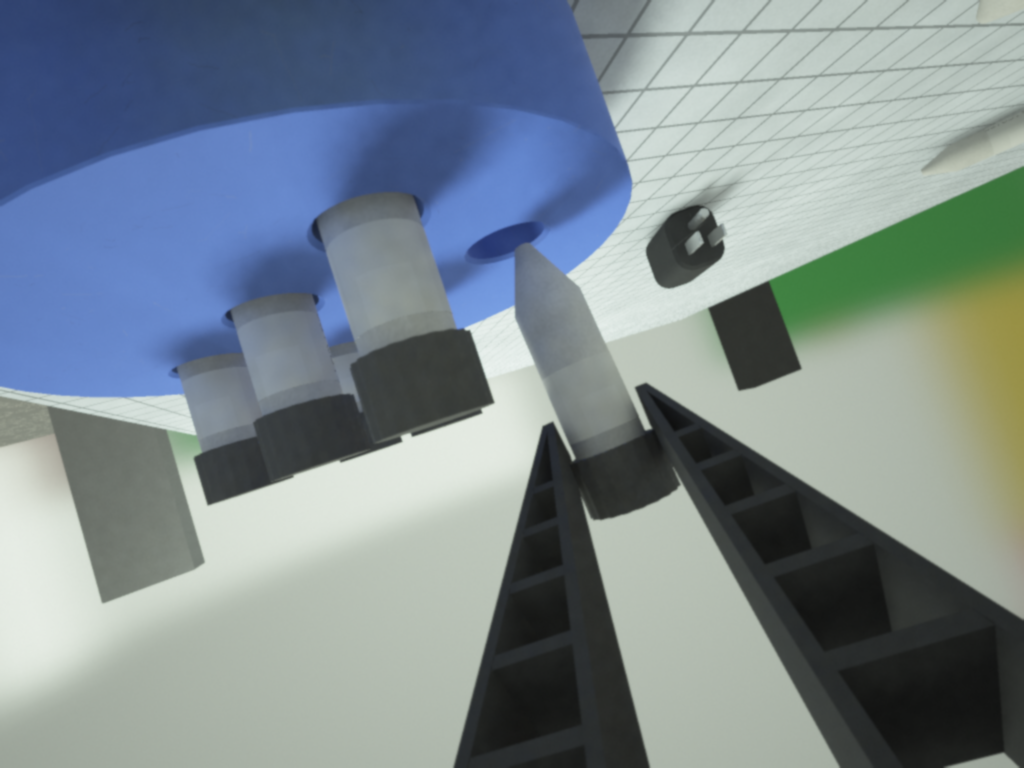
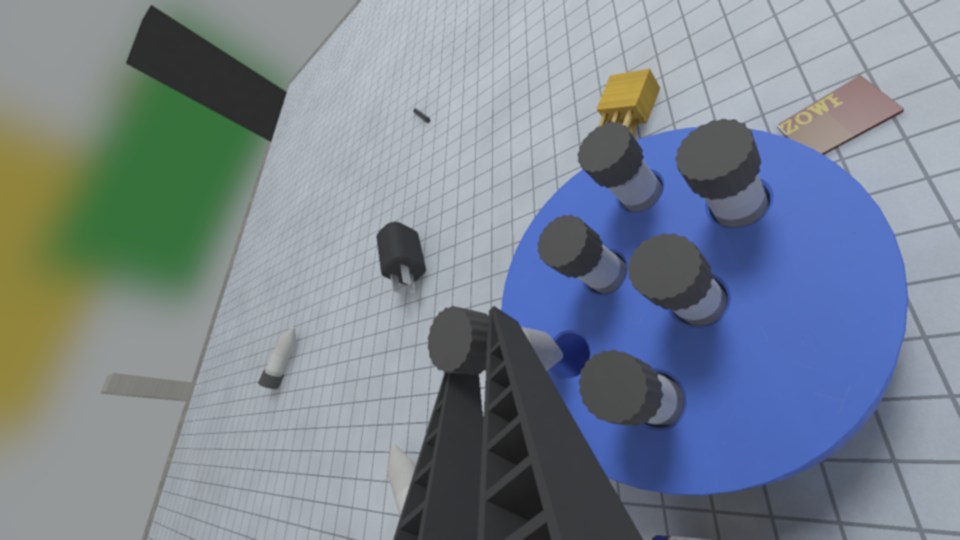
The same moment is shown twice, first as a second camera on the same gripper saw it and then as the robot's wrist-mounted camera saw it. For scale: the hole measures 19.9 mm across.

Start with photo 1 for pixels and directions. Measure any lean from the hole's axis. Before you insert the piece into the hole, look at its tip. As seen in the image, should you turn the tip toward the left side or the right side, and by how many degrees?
The right side, 5 degrees
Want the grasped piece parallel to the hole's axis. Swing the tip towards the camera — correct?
yes
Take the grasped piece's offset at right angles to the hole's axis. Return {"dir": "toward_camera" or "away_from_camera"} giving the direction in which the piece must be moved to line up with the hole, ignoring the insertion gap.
{"dir": "toward_camera"}
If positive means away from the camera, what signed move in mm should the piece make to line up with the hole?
-1.5 mm
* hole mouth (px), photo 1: [507, 244]
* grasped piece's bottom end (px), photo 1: [522, 247]
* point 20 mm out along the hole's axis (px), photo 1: [533, 321]
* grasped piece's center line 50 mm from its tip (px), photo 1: [606, 436]
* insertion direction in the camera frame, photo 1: [-0.32, -0.95, 0.06]
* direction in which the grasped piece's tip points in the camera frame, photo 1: [-0.39, -0.91, 0.13]
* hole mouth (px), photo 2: [567, 354]
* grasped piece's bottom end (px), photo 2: [558, 355]
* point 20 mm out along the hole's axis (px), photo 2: [542, 345]
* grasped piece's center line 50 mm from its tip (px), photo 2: [481, 343]
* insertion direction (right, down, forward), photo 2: [0.66, 0.33, 0.68]
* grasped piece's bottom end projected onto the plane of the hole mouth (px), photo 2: [560, 355]
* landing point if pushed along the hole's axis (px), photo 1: [520, 241]
